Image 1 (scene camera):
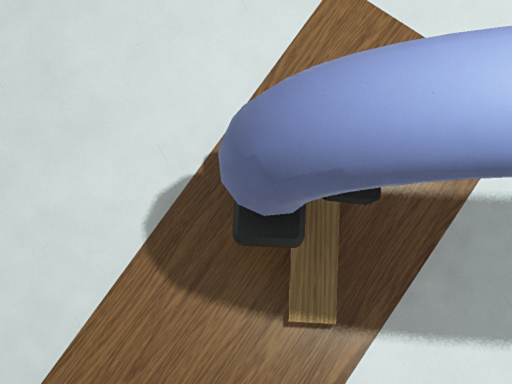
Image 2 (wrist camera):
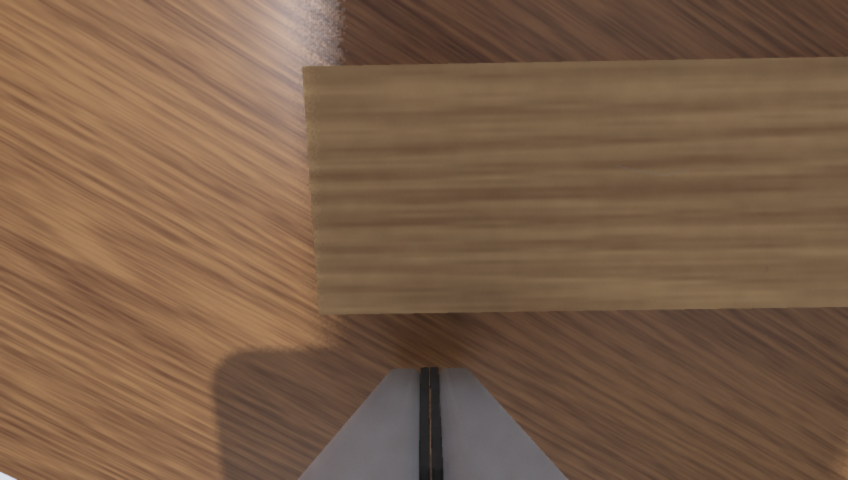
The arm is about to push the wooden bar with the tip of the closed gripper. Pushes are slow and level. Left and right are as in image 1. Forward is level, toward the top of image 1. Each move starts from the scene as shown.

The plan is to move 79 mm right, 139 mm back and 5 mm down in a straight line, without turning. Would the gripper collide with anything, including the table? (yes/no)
yes

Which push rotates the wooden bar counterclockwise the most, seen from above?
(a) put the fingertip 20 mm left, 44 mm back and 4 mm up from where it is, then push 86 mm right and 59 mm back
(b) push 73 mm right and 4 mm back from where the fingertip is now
(a)

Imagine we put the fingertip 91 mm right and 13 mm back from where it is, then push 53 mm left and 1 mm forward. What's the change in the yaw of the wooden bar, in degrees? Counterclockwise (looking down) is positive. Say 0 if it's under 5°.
22

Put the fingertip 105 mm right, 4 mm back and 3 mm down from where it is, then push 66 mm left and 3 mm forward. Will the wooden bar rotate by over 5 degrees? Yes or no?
Yes

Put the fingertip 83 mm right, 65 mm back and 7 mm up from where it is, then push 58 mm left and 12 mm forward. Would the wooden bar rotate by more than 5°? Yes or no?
Yes

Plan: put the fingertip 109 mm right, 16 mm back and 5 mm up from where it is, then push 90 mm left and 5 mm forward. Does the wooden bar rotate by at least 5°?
Yes.

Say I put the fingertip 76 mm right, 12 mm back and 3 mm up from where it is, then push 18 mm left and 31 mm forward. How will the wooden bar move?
It slides, and turns counterclockwise by about 10° (seen from above).

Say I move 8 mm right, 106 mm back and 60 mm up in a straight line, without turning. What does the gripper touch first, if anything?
Nothing

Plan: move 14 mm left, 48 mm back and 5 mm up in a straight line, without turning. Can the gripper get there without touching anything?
Yes.

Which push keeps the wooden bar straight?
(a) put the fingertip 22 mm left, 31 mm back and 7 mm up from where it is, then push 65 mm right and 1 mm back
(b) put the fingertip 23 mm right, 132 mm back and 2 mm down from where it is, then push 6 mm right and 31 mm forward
(b)
